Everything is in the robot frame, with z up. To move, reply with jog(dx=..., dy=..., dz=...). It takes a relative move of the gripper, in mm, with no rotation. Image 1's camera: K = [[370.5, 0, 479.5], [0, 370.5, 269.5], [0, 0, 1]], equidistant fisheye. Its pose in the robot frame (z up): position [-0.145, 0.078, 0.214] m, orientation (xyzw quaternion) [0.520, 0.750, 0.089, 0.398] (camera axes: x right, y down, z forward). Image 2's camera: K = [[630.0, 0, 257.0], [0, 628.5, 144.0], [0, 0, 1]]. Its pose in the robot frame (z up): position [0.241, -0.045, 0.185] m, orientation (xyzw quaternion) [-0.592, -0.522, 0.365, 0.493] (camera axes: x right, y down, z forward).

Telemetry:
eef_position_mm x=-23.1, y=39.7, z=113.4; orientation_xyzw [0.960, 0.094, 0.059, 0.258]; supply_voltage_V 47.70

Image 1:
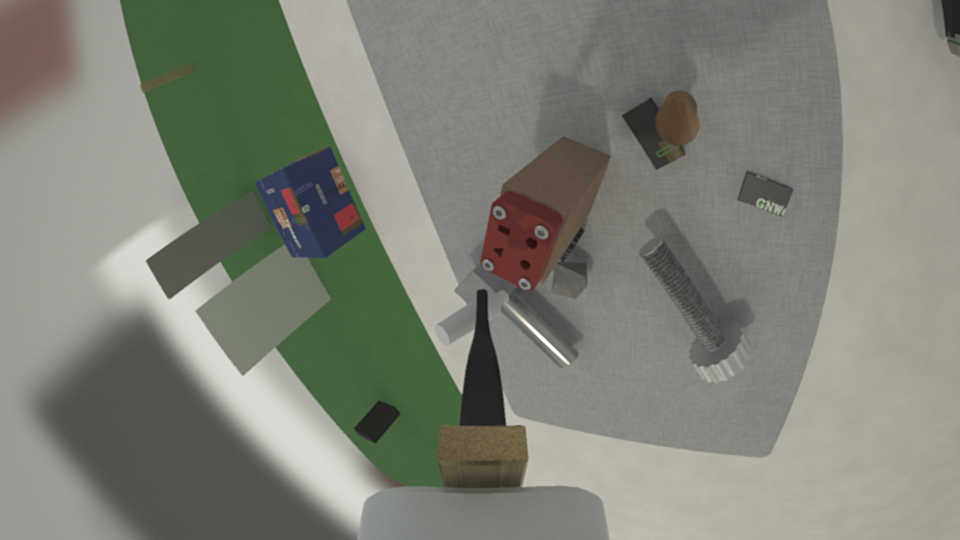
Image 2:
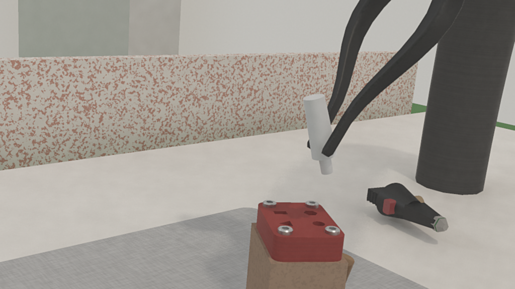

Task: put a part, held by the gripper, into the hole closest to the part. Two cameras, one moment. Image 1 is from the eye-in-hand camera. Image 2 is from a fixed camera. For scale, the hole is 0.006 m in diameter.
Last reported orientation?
[0.960, 0.094, 0.059, 0.258]
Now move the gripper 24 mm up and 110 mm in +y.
jog(dx=0.0, dy=110.0, dz=24.0)
